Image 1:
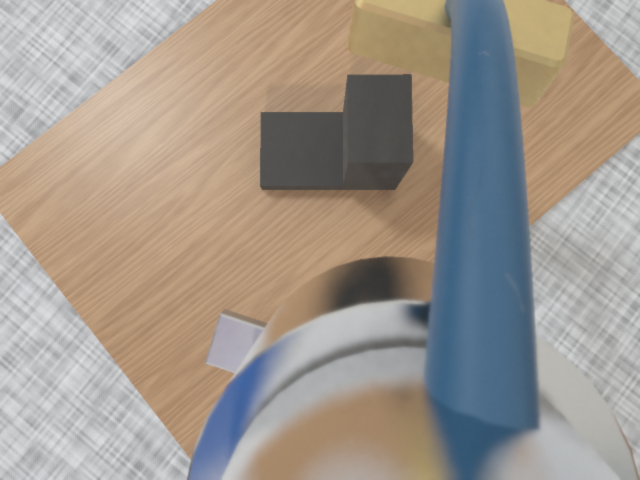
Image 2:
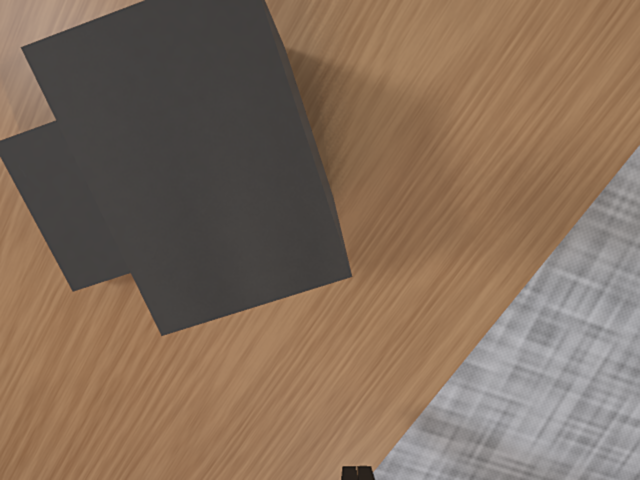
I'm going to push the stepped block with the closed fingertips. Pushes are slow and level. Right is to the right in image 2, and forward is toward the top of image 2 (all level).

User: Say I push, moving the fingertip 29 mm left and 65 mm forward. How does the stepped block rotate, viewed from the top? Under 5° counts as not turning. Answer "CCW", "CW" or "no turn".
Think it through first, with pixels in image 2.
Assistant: The push goes from (356, 471) to (224, 216).
In image 2, it goes mostly up.
The center of mass is at (208, 162). Projected to the push's height, it's at (198, 167).
The push's line passes through the center of mass.
Pushing up, through the center of mass, slides it with almost no turn.
Answer: no turn

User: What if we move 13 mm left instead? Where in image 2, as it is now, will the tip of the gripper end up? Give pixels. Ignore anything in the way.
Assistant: (304, 472)

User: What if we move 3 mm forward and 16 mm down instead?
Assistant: (351, 416)
